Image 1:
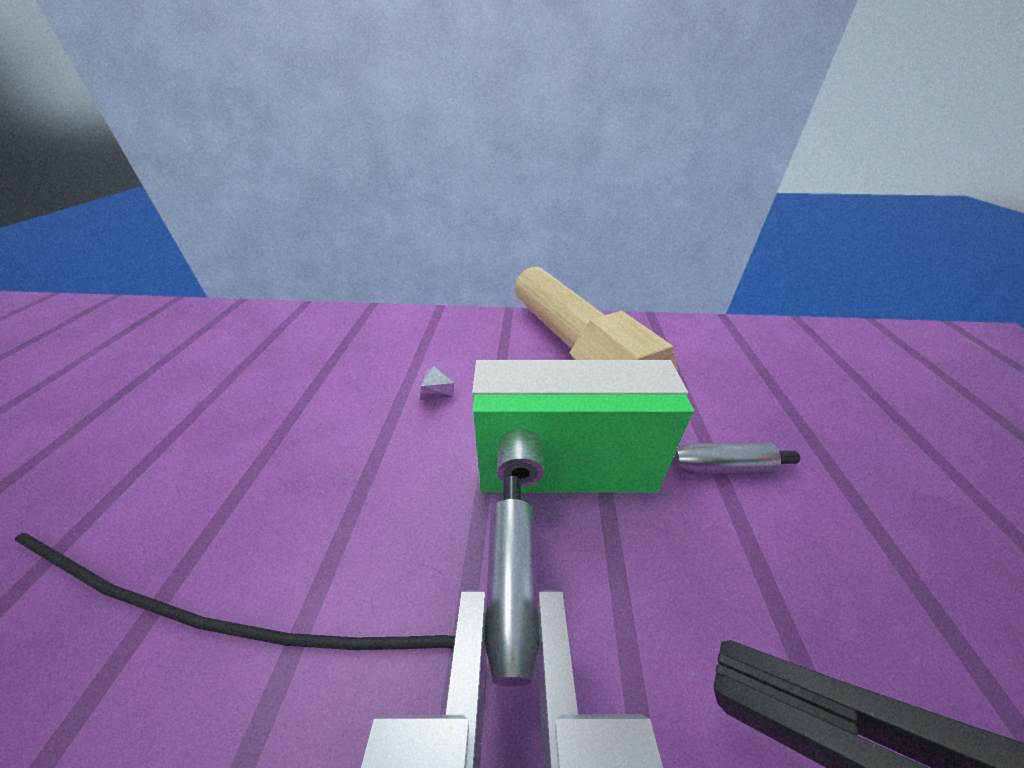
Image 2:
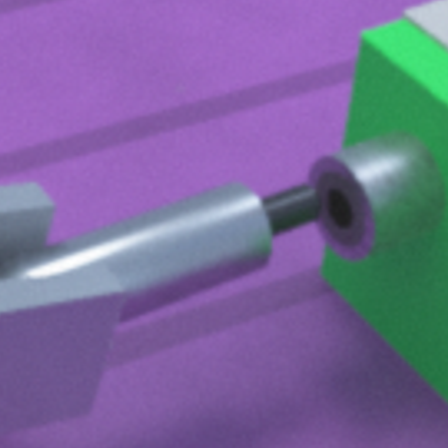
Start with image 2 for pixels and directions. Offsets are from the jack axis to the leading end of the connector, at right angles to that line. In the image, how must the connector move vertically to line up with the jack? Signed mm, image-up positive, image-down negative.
-2 mm

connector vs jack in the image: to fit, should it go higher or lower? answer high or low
low

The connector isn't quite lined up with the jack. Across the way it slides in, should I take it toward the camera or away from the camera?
toward

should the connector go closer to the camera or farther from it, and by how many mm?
closer to the camera, 2 mm
